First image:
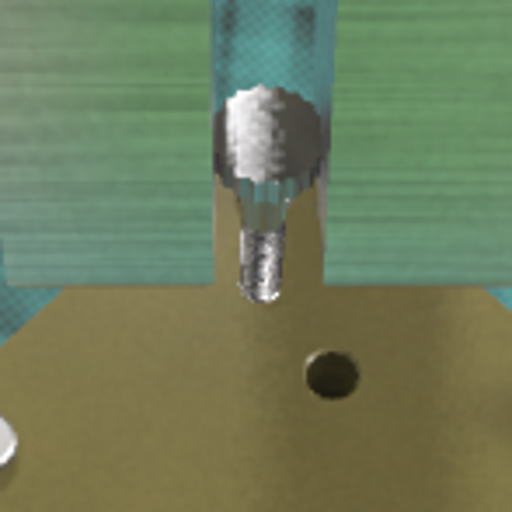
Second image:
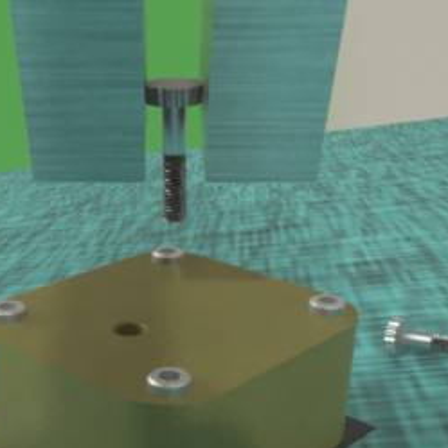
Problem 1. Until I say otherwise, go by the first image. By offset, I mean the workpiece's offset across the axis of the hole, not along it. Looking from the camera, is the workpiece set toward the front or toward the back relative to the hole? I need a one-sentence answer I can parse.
It is set toward the front.
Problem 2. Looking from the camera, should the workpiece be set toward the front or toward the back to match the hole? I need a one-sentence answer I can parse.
It should be set toward the back.
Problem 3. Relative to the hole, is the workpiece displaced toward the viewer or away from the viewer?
Toward the viewer
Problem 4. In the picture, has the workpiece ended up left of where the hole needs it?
Yes
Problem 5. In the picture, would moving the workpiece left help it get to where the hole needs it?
No
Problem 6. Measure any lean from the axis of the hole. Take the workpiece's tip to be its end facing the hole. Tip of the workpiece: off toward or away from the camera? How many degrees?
Toward, 2°
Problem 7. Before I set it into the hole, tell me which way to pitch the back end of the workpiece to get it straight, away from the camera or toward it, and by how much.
Toward the camera by 2°
